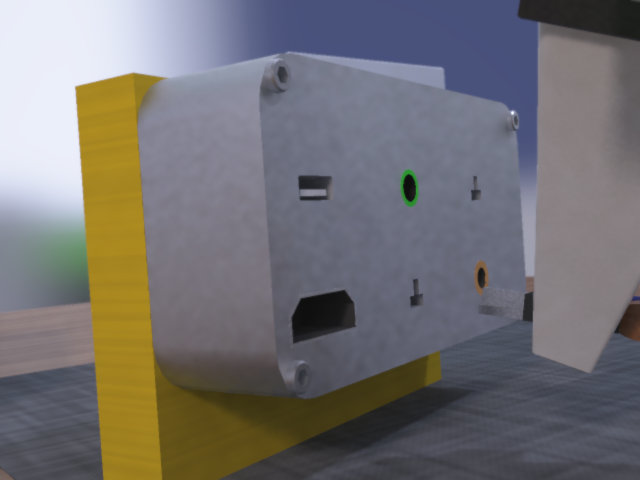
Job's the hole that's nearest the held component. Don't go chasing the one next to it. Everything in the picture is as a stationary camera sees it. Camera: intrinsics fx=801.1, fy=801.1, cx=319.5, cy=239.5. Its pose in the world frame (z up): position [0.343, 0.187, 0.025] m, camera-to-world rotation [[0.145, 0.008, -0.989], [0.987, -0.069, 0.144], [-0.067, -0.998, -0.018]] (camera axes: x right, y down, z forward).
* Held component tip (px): [482, 299]
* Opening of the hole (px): [416, 293]
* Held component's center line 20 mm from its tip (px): [566, 310]
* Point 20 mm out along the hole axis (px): [490, 292]
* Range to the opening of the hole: 20.6 cm
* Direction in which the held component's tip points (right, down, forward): [-0.89, -0.09, 0.44]
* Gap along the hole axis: 17.2 mm
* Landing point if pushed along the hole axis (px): [419, 300]
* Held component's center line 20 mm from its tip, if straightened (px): [564, 299]
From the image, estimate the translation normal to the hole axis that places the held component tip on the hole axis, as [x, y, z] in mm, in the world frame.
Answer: [1.1, -1.0, 2.0]
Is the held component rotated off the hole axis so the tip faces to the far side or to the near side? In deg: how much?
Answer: Near side, 9 degrees
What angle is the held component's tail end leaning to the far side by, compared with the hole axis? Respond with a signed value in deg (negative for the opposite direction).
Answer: 9
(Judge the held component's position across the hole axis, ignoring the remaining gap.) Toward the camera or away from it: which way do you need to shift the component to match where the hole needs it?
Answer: Toward
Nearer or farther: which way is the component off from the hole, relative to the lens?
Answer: Farther
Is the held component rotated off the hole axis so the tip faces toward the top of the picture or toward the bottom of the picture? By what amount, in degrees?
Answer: Up, 7 degrees
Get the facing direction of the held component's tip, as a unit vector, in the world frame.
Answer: [-0.56, -0.81, 0.14]
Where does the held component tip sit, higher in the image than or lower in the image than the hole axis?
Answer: Lower
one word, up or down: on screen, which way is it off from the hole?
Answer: down
